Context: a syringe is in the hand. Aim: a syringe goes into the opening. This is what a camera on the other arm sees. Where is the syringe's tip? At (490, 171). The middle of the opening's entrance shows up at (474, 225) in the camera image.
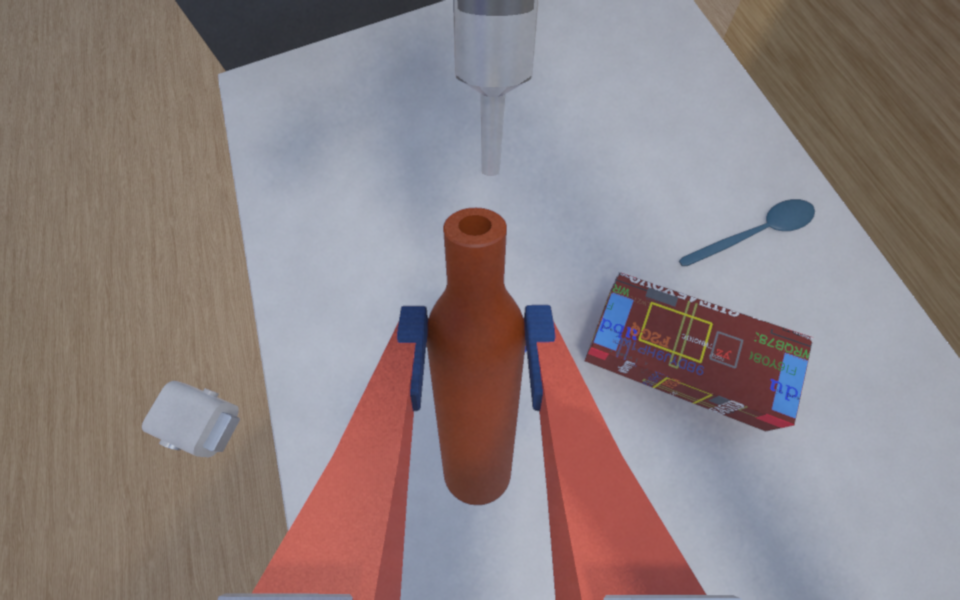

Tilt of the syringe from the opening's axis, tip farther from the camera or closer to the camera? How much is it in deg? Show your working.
Tip at (490, 171)
20 mm back along its center line: (493, 60)
If it were straight, that would be at (492, 64)
The difference has a component of 4.1 px farther from the camera
At about 2.33 px/mm, that's 4.1 / 2.33 = 1.8 mm
Its rear end leans asin(1.8 / 20) = 5° that way, so its tip points closer to the camera
So: Closer, 5°
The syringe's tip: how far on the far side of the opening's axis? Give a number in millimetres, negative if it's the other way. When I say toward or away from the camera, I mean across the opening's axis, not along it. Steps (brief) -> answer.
Tip at (490, 171), opening at (474, 225)
Gap along the axis ≈ 10.8 mm
Pushed straight in, it lands at (489, 217)
Its miss has a component of 8.0 px farther from the camera
Scale that way ≈ 2.95 px/mm
Offset = 8.0 / 2.95 = 2.7 mm
So: 2.7
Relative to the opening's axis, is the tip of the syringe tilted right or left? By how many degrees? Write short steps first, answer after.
Tip at (490, 171)
20 mm back along its center line: (493, 60)
If it were straight, that would be at (492, 64)
The difference has a component of 1.4 px right
At about 6.07 px/mm, that's 1.4 / 6.07 = 0.2 mm
Its rear end leans asin(0.2 / 20) = 1° that way, so its tip points left
So: Left, 1°
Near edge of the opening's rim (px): (474, 235)
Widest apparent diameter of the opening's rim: 33 px
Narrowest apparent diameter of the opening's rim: 21 px
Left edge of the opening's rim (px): (458, 225)
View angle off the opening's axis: 52°
